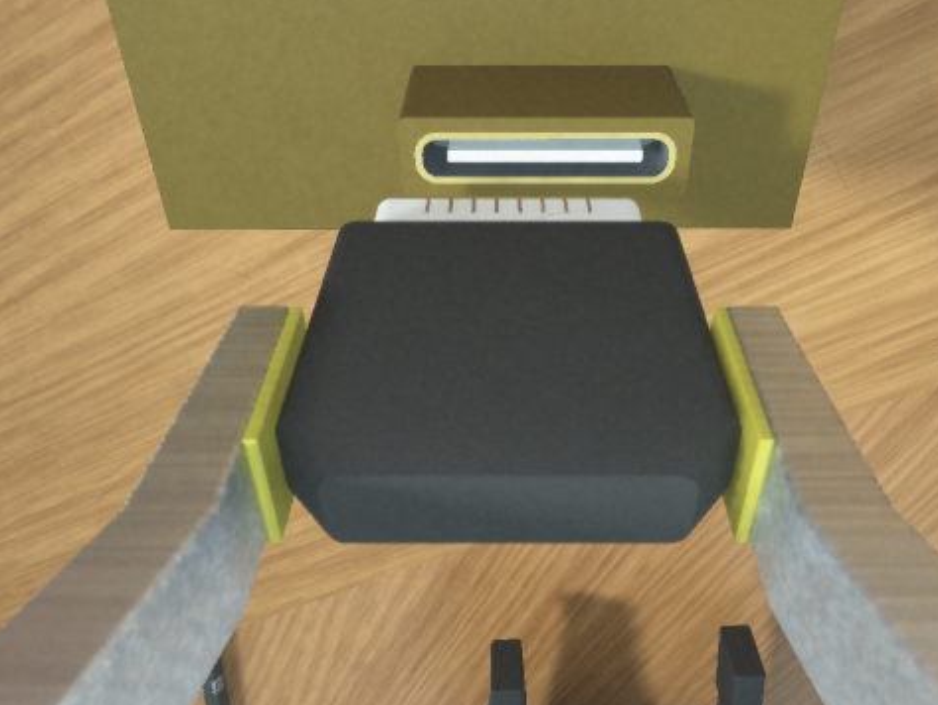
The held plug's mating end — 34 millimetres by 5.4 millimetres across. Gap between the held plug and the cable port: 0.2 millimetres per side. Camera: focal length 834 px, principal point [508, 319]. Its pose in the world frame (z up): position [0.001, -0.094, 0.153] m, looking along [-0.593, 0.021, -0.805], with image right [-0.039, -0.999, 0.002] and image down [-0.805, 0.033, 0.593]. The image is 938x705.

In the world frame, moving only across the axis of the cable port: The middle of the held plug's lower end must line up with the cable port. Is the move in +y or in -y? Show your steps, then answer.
Move right ≈ 5.3 mm, along [0.01, -1.00, 0.00]
Move away from the camera ≈ -2.5 mm, along [-1.00, -0.01, 0.00]
y: 5.3 × -1.0 + -2.5 × -0.01 = -5.3 mm
=> -y

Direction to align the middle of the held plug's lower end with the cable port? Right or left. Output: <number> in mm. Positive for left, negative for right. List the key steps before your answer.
Leading end at [508, 216], cable port at [545, 158]
Gap along the axis ≈ 11.3 mm
Pushed straight in, it lands at [508, 176]
Its miss has a component of 38.0 px left
Scale that way ≈ 7.11 px/mm
Offset = 38.0 / 7.11 = 5.3 mm
=> -5.3

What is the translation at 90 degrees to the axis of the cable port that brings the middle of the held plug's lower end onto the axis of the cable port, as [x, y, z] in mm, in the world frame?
[2.6, -5.3, 0.0]

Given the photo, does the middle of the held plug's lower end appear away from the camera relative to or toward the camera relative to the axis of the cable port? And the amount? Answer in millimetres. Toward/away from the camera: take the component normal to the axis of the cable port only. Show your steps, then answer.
Leading end at [508, 216], cable port at [545, 158]
Gap along the axis ≈ 11.3 mm
Pushed straight in, it lands at [508, 176]
Its miss has a component of 16.5 px away from the camera
Scale that way ≈ 6.49 px/mm
Offset = 16.5 / 6.49 = 2.5 mm
=> 2.5 mm away

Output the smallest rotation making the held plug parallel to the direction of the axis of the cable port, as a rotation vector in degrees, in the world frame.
[0, 0, 0]

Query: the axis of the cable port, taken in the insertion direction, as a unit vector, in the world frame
[0.00, 0.00, -1.00]

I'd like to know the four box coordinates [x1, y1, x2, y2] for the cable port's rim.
[422, 138, 667, 177]

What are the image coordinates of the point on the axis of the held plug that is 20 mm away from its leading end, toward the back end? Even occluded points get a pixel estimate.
[508, 304]

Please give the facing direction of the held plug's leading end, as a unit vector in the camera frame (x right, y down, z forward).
[0.00, -0.59, 0.81]

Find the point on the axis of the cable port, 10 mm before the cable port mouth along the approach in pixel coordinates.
[548, 192]

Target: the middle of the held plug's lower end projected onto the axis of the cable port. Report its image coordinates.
[548, 196]
